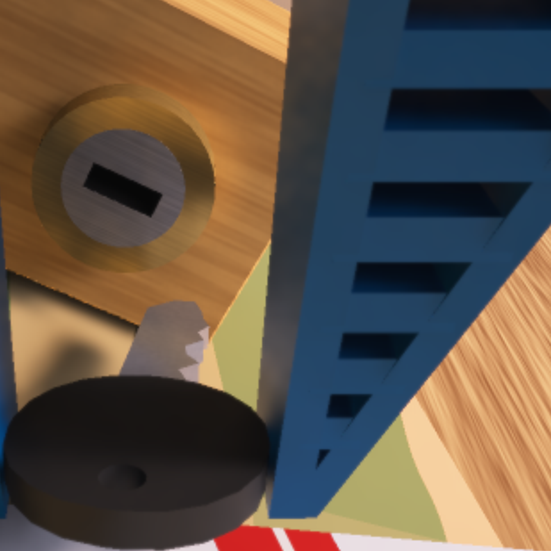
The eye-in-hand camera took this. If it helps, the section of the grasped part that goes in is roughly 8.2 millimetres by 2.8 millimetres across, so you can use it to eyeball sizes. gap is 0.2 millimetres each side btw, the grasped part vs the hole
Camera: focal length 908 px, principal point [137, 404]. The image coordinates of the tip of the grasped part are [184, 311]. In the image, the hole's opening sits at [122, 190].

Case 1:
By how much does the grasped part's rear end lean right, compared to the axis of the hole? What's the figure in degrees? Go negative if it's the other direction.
-7.7
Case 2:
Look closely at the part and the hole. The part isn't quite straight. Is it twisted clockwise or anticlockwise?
anticlockwise
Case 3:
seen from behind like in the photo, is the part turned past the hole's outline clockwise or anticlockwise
anticlockwise
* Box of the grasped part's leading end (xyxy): [174, 300, 195, 322]
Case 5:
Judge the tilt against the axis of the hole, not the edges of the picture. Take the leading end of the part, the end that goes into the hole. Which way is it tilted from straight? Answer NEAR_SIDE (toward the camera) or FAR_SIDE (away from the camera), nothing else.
FAR_SIDE
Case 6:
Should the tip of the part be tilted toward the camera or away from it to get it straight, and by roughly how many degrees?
Toward the camera, 6.7°
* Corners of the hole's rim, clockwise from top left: [93, 162], [163, 194], [151, 217], [82, 186]
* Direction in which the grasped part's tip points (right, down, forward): [0.17, -0.47, 0.86]
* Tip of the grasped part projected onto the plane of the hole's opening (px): [184, 305]
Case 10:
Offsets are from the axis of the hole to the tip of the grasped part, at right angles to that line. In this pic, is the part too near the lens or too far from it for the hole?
Too far
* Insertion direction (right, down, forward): [0.05, -0.58, 0.81]
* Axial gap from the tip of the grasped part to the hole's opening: 1.6 mm
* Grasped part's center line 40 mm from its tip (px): [123, 493]
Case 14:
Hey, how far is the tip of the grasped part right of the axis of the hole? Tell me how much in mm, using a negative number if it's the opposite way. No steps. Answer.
8.3
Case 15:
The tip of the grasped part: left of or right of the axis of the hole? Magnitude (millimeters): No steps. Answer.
Right, 8.3 mm
